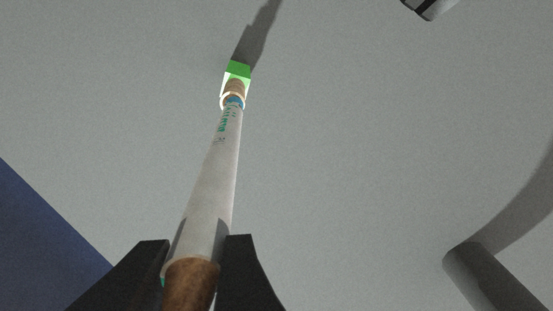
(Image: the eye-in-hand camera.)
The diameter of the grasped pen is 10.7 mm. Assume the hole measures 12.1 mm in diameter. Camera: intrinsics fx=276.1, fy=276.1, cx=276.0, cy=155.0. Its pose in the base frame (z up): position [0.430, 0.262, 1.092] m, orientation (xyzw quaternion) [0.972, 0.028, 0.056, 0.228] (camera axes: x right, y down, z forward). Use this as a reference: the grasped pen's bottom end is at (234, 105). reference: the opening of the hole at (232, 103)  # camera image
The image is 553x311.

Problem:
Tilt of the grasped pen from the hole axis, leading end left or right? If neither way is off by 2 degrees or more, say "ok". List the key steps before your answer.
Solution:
Leading end at (234, 105)
50 mm back along its center line: (227, 132)
If it were straight, that would be at (229, 138)
The difference has a component of 2.8 px left
At about 2.4 px/mm, that's 2.8 / 2.4 = 1.2 mm
Its tail end leans asin(1.2 / 50) = 1° that way, so its leading end points right
So: ok

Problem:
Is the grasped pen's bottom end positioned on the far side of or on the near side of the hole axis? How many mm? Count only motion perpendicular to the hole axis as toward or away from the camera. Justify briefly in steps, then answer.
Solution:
Leading end at (234, 105), hole at (232, 103)
Gap along the axis ≈ 5.3 mm
Pushed straight in, it lands at (234, 102)
Its miss has a component of 1.6 px to the near side
Scale that way ≈ 1.61 px/mm
Offset = 1.6 / 1.61 = 1.0 mm
So: Near side, 1.0 mm

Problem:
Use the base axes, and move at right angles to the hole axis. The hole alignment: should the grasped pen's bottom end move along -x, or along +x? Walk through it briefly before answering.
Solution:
Move right ≈ -1.3 mm, along [0.99, -0.13, 0.00]
Move to the far side ≈ 1.0 mm, along [-0.13, -0.99, 0.00]
x: -1.3 × 0.99 + 1.0 × -0.13 = -1.4 mm
So: -x

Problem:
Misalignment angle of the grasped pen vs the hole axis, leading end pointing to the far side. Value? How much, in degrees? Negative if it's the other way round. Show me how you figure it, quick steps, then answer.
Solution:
If it were straight, the grasped pen would be seen about 16° from end-on
It's seen about 14° from end-on
Its tail end leans 16 - 14 = 2° to the near side, so its leading end points to the far side
So: 2

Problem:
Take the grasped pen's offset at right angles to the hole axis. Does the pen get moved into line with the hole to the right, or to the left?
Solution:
left

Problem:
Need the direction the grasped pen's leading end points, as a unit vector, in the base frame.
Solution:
[0.02, -0.05, -1.00]

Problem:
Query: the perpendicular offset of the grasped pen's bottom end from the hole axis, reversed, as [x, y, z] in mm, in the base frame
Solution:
[-1.5, -0.8, 0.0]

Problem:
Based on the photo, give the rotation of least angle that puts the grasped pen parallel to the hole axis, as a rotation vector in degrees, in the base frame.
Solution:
[3, 1, 0]

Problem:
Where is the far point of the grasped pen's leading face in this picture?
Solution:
(233, 112)

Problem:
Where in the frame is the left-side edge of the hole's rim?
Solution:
(222, 102)

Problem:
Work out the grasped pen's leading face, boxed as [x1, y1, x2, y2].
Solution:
[227, 97, 241, 112]
